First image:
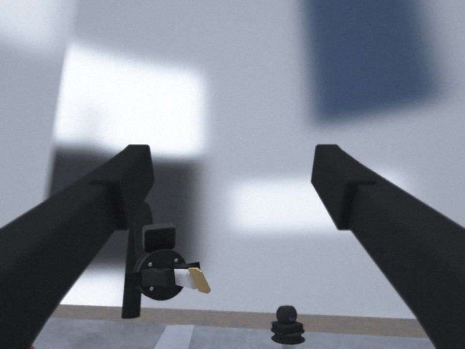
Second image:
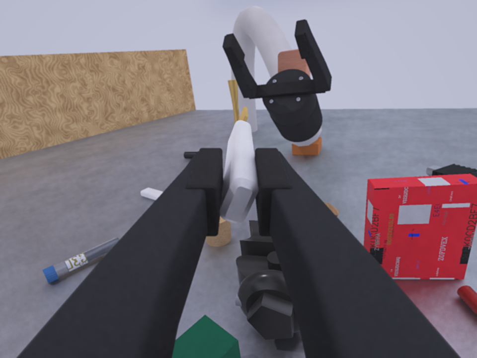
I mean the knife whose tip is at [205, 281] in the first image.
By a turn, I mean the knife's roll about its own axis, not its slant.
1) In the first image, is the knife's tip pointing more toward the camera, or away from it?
Toward

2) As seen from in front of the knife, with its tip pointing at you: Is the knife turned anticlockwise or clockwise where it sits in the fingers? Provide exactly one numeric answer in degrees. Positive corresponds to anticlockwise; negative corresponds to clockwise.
21

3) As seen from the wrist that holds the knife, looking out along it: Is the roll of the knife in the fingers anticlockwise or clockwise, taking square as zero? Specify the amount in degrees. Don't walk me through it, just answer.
Clockwise, 21°
